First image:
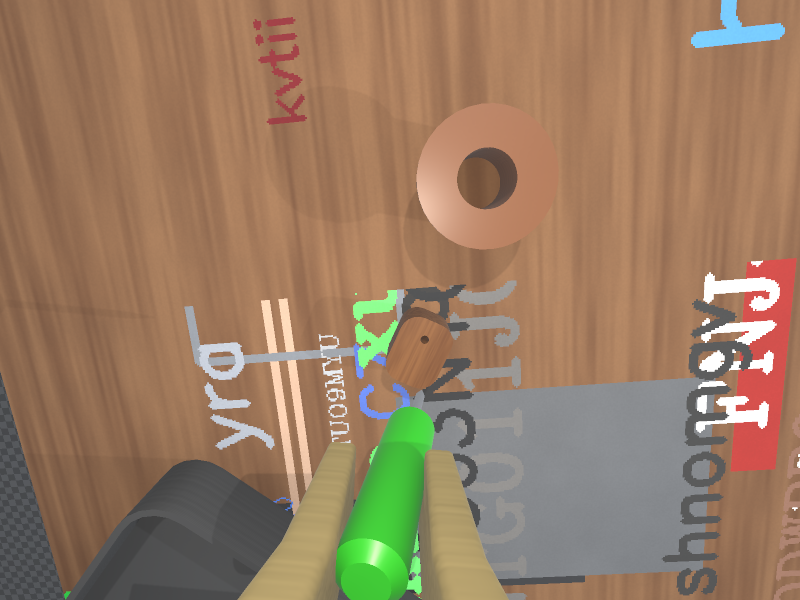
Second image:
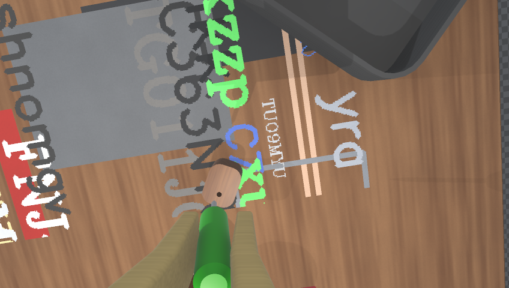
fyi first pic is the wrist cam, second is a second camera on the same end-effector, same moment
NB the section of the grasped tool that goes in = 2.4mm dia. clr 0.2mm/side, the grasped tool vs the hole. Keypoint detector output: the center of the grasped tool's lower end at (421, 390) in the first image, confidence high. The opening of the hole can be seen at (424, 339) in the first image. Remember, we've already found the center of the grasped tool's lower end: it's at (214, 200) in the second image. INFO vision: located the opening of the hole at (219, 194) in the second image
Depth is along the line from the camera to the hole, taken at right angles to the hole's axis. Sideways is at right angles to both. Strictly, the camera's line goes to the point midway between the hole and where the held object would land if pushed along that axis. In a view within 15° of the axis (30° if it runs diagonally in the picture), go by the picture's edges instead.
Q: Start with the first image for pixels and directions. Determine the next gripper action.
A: Swing the grasped tool's back end 8.4° to the right, pivoting on its tip. Shift the grasped tool 2.6 mm to the right and 6.3 mm nearer to the camera. Then guide it straight in.
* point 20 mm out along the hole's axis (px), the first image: (427, 359)
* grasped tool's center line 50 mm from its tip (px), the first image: (386, 511)
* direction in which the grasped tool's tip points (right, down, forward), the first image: [0.18, -0.20, 0.96]
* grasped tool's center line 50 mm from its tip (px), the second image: (213, 256)
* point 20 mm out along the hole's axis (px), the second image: (213, 208)
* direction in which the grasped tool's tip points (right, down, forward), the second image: [-0.13, -0.16, 0.98]
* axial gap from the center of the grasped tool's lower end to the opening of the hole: 27.3 mm
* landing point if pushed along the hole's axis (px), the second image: (221, 183)
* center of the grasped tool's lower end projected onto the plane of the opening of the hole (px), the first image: (419, 357)
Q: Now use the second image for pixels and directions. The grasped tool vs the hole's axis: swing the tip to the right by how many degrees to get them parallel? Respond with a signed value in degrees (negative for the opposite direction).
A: 7.6
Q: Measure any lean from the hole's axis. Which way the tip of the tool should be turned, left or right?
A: It should be turned to the right.
